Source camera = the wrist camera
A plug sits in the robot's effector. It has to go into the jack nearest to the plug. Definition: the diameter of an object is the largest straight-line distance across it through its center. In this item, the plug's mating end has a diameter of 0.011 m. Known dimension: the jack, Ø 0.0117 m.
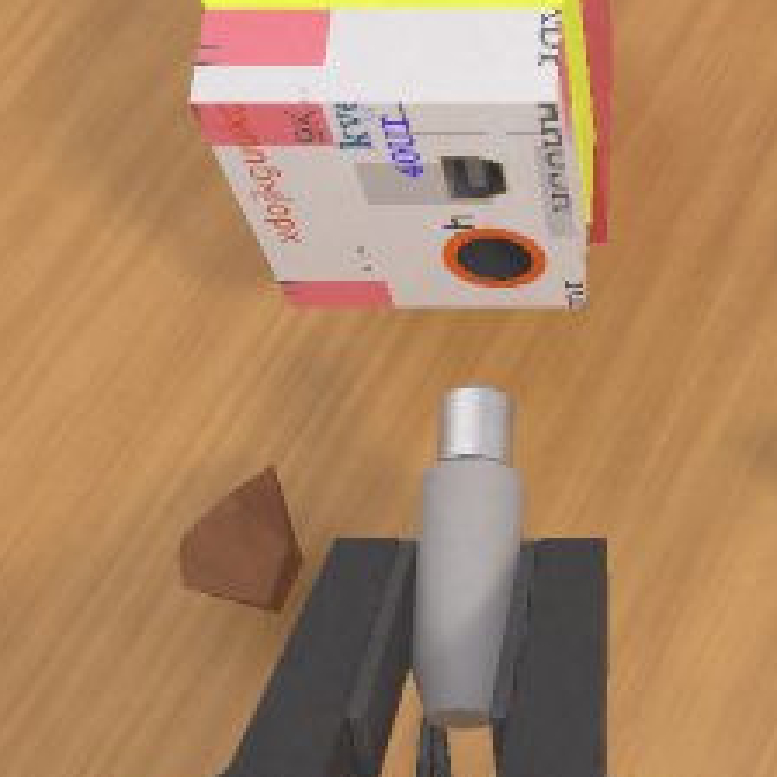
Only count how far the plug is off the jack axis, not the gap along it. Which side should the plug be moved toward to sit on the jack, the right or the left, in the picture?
right
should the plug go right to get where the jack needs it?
yes
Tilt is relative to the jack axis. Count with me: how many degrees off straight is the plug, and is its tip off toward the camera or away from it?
2 degrees, away from the camera.
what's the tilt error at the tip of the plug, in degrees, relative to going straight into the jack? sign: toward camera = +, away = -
-2°
